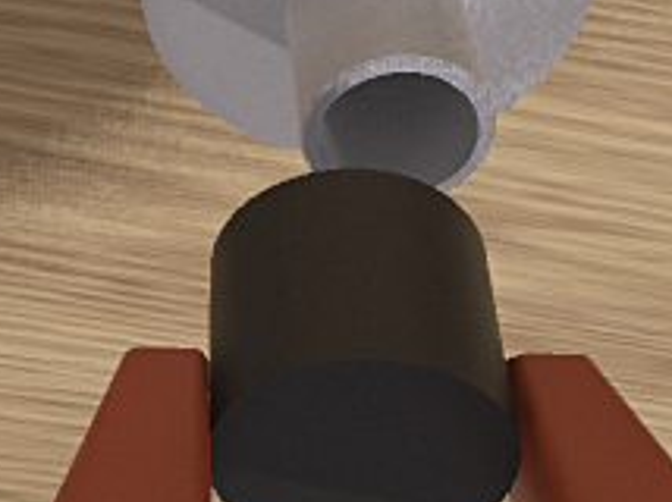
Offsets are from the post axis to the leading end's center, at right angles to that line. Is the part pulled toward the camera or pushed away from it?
pushed
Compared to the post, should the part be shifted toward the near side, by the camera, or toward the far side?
Toward the near side, 2 mm.
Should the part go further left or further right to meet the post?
right
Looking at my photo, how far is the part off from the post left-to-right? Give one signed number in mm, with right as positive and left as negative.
-6 mm
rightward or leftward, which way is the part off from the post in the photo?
leftward
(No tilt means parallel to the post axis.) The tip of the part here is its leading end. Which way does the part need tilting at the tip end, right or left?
Left
